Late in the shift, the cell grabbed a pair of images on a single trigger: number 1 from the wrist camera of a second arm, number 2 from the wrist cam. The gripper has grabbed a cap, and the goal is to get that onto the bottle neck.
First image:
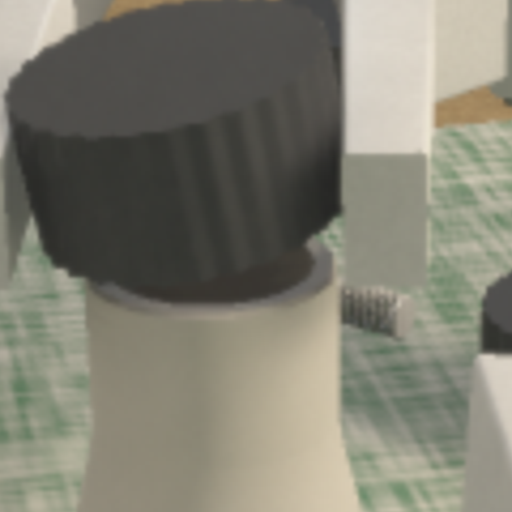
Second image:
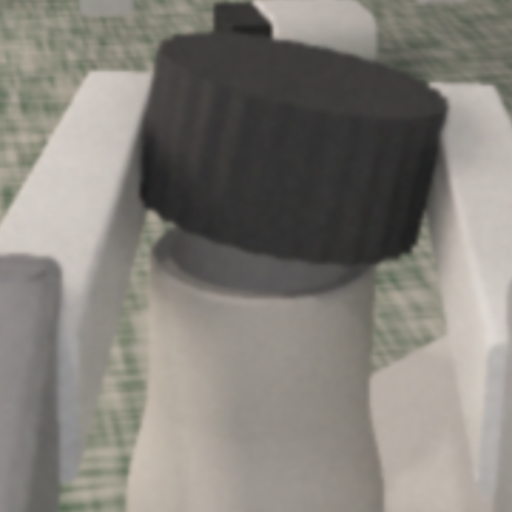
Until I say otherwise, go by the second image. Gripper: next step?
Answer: Swing the cap's rear end 9° left and 5° toward the camera, pivoting on its leading end. Shift the cap 1.2 mm left and 1.0 mm away from the camera. Then guide it straight on.
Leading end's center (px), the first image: (197, 208)
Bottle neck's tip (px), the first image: (210, 263)
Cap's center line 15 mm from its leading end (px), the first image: (165, 65)
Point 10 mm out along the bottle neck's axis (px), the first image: (207, 166)
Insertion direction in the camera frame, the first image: [0.03, 0.91, 0.42]
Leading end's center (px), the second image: (275, 209)
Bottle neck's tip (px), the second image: (263, 251)
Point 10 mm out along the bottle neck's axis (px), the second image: (266, 164)
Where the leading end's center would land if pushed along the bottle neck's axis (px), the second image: (274, 256)
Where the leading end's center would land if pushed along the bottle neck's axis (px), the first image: (198, 259)
